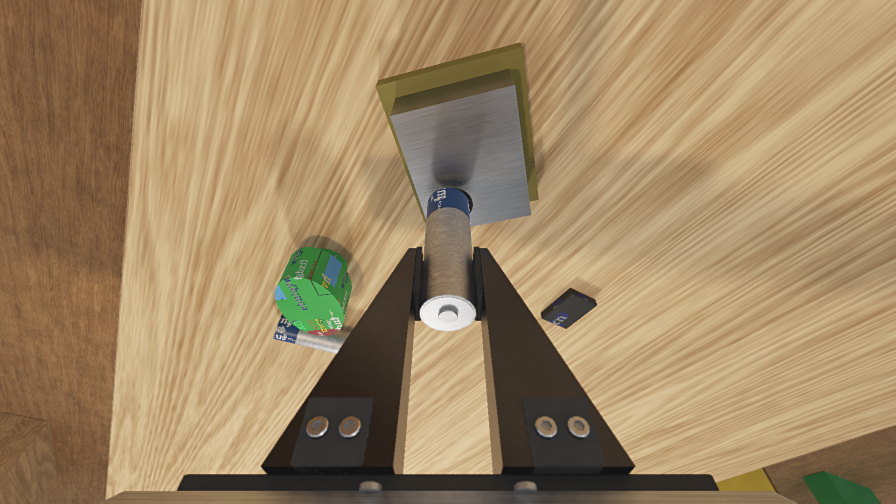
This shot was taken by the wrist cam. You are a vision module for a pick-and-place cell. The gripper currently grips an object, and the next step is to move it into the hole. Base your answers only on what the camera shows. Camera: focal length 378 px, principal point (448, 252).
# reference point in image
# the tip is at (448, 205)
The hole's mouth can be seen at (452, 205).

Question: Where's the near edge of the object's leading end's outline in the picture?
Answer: (447, 187)
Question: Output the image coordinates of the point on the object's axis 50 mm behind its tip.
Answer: (448, 275)
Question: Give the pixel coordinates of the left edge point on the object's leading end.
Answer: (427, 205)
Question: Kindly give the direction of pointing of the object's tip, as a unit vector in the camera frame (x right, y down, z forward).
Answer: [0.00, -0.67, 0.74]
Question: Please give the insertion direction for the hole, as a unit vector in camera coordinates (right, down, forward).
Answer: [0.00, -0.66, 0.75]
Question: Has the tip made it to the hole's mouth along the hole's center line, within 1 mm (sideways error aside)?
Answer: No
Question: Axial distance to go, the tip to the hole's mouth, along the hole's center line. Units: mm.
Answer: 8.2 mm
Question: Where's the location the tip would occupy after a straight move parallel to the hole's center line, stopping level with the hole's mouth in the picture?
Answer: (448, 196)
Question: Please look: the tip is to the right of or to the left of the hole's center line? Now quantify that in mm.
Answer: Left, 2.4 mm
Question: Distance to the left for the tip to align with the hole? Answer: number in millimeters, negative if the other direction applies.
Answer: -2.4
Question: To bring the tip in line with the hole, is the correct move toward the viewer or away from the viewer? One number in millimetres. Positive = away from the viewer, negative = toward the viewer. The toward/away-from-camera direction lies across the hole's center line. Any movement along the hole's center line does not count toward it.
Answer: 5.8
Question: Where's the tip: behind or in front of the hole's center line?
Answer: In front
